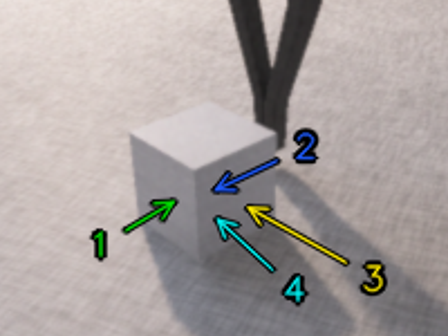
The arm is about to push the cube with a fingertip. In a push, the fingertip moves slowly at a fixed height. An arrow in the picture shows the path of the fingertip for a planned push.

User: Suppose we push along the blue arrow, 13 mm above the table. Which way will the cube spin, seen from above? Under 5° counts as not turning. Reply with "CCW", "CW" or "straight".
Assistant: straight
